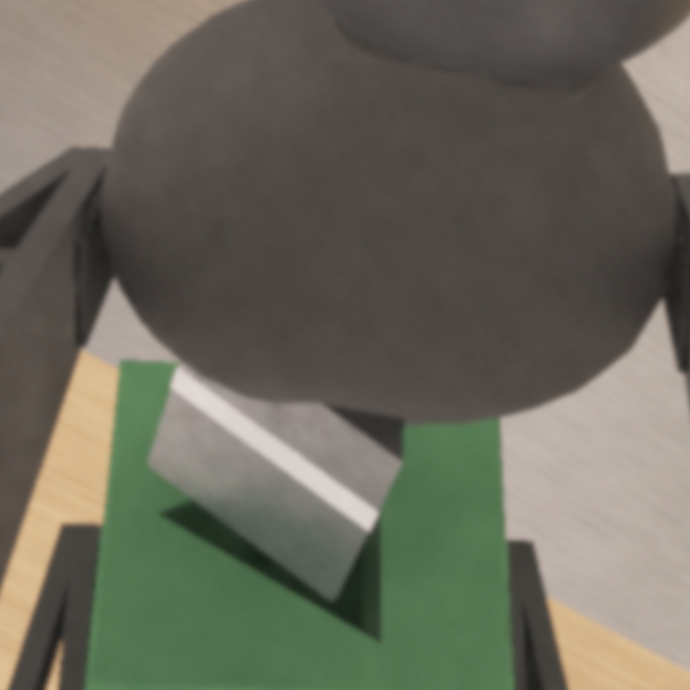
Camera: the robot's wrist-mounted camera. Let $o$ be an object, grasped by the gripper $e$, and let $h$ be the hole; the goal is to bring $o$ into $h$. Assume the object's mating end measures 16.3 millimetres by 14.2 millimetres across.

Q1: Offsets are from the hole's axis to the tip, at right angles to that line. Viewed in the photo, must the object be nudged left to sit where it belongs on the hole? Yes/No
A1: No

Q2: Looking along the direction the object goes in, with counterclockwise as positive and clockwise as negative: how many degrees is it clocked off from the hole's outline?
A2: -3°

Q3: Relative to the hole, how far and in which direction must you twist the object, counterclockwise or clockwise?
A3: Twist it 3° counterclockwise.

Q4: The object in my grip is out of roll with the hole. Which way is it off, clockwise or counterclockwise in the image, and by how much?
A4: Clockwise, by 3°.

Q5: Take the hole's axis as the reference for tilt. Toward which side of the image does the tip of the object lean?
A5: Left

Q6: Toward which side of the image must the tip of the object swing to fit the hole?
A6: Right

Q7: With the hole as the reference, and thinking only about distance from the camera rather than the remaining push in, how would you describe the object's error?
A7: Further from the camera than the target

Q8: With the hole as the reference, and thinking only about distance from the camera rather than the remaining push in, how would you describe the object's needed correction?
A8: Closer to the camera
